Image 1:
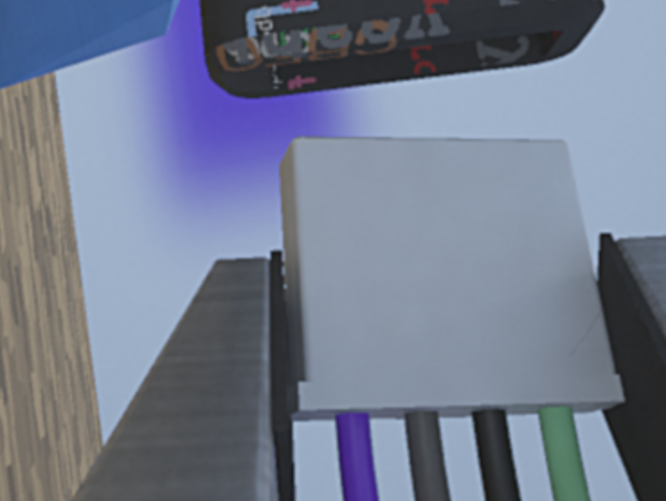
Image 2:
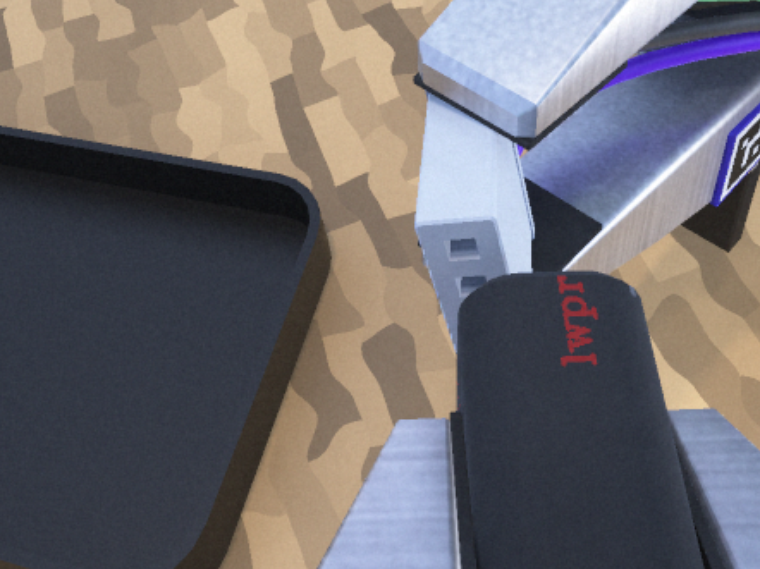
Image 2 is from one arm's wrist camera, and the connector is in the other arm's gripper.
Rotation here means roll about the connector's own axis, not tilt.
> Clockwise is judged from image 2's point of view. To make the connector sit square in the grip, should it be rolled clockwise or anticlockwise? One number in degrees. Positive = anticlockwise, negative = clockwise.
-11
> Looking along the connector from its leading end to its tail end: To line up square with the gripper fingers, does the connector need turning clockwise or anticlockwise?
clockwise
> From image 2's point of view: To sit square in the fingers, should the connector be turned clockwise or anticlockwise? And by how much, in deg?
11 deg clockwise
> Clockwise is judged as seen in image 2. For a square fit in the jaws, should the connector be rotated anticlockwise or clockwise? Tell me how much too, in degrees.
11 deg clockwise
